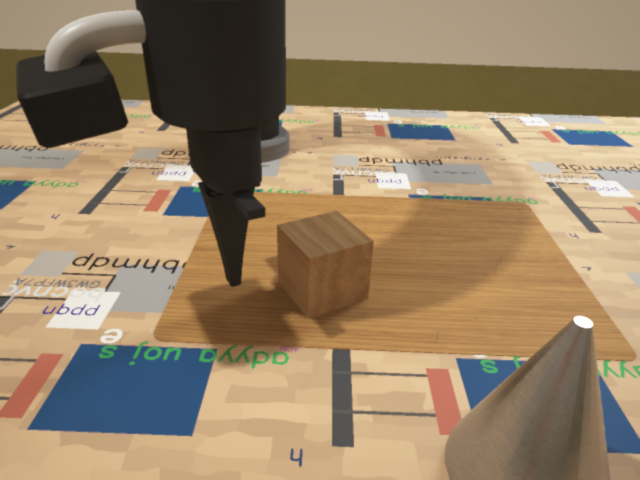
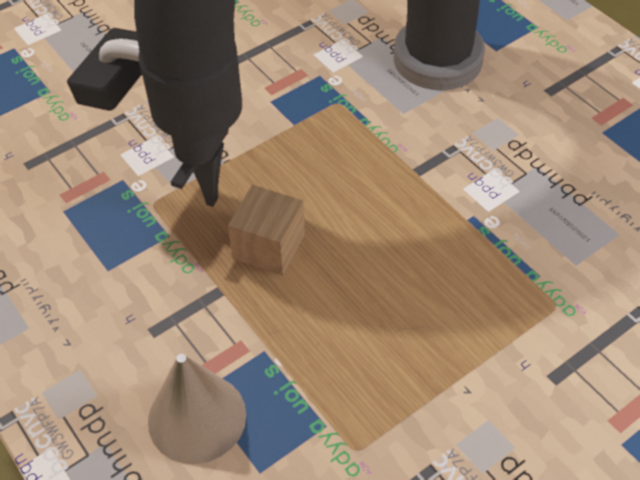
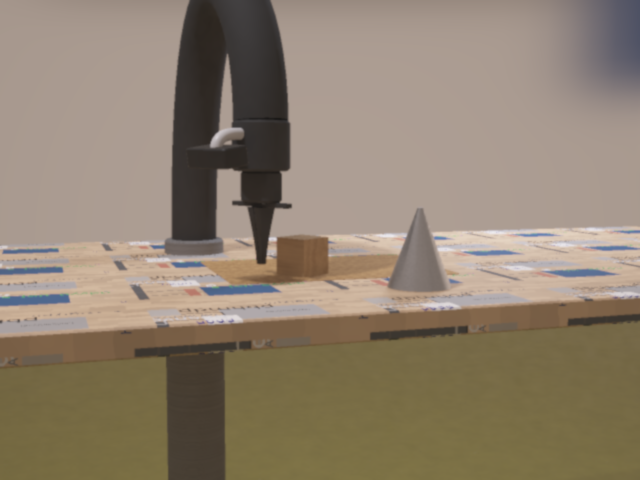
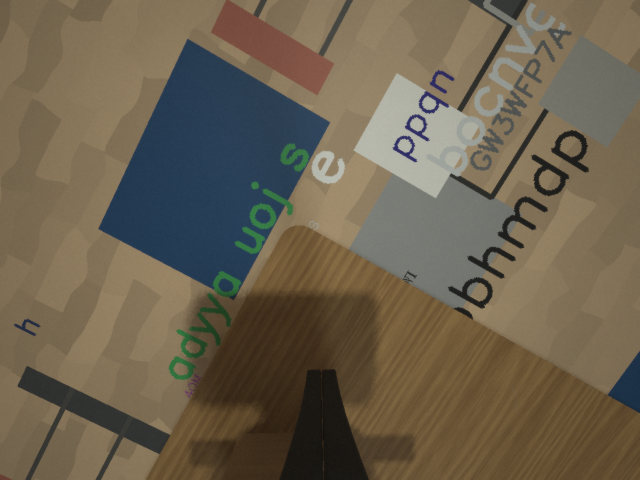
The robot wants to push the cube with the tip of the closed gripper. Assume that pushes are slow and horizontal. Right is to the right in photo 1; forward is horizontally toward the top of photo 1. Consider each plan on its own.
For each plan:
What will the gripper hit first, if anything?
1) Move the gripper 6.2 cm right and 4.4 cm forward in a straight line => The cube
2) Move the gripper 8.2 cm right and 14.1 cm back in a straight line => Nothing
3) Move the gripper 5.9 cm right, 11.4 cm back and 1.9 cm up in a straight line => Nothing
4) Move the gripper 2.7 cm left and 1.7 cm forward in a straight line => Nothing
